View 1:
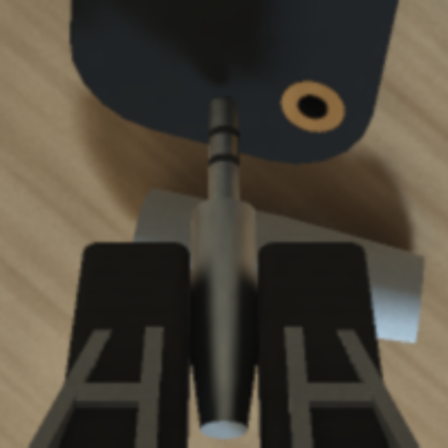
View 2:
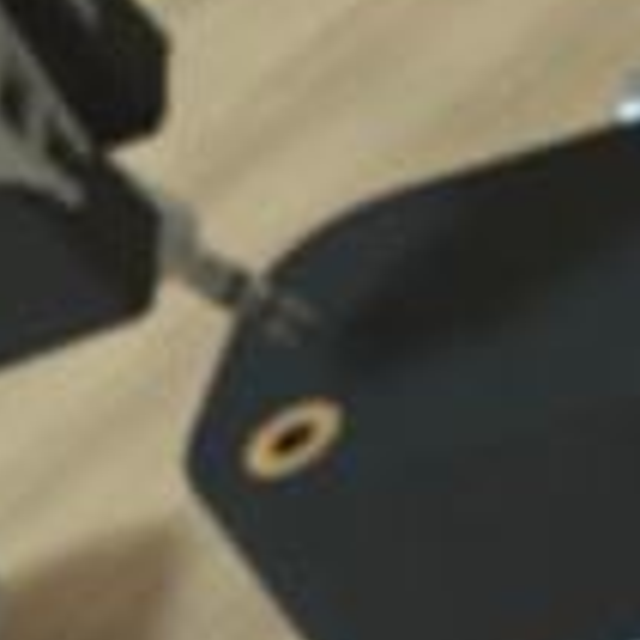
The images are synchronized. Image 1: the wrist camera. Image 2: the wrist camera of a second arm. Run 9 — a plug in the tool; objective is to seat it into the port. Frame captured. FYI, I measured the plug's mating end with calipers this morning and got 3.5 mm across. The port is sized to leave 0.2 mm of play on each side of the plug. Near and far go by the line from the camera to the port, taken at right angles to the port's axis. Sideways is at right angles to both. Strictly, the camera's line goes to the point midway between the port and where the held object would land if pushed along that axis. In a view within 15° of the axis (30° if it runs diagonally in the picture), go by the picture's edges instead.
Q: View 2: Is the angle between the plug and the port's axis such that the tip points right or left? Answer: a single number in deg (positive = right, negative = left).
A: 19.7
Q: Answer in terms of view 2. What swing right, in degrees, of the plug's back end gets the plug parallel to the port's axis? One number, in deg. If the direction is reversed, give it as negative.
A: 19.7
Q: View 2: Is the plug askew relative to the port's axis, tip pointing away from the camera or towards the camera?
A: Away
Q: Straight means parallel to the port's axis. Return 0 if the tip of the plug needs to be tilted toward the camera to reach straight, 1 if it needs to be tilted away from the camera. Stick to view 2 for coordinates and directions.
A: 0
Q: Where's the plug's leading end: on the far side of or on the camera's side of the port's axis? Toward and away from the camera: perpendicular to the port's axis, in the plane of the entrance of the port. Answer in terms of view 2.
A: Far side
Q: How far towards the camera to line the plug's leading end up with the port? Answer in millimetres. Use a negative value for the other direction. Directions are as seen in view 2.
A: 9
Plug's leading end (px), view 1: (224,101)
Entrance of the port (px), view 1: (312,106)
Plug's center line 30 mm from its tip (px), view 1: (224,368)
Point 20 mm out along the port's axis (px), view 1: (280,239)
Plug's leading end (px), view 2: (304,332)
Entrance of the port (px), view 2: (293,439)
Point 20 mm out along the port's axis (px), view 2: (155,244)
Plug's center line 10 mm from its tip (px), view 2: (206,272)
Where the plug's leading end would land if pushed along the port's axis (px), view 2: (319,353)
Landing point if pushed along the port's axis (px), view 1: (228,88)
